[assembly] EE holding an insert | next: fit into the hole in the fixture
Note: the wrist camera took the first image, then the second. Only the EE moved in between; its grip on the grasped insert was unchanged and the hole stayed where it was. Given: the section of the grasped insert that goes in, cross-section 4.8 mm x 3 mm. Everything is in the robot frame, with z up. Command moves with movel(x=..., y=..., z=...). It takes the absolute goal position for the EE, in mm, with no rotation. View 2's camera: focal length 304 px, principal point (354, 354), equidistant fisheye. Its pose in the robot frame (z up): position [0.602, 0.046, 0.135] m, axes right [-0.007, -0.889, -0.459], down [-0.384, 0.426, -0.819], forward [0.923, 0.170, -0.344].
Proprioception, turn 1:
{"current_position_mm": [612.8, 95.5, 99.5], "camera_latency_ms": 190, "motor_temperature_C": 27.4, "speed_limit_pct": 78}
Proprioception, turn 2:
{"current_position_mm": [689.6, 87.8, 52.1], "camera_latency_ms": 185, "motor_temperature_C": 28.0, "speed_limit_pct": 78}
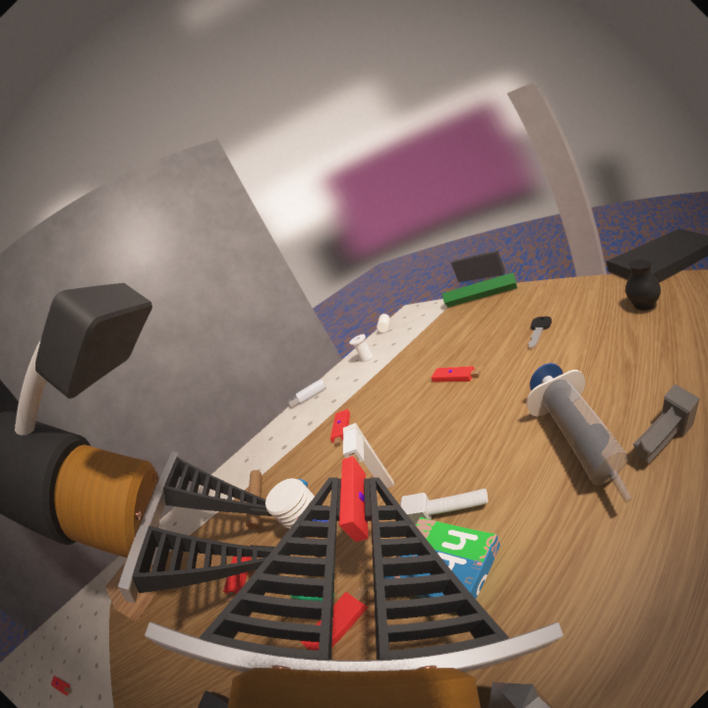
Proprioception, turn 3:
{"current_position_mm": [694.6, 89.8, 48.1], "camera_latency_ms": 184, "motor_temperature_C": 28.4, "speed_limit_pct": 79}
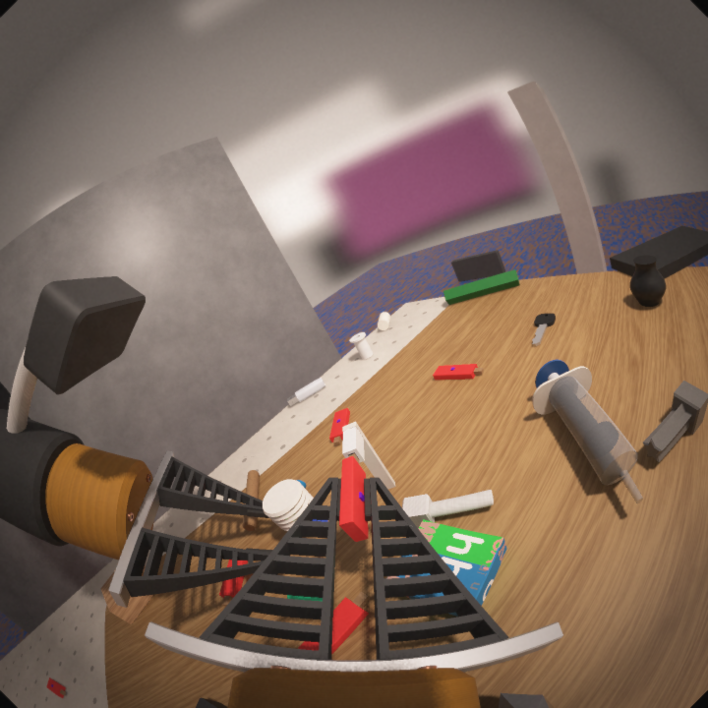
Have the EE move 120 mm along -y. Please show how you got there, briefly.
Now at [694.6, 89.8, 48.1]
Move by [0.0, -120.0, 0.0]
x: 694.6 + 0.0 = 694.6
y: 89.8 - 120.0 = -30.2
z: 48.1 + 0.0 = 48.1
So: movel(x=694.6, y=-30.2, z=48.1)

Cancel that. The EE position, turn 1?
[612.8, 95.5, 99.5]
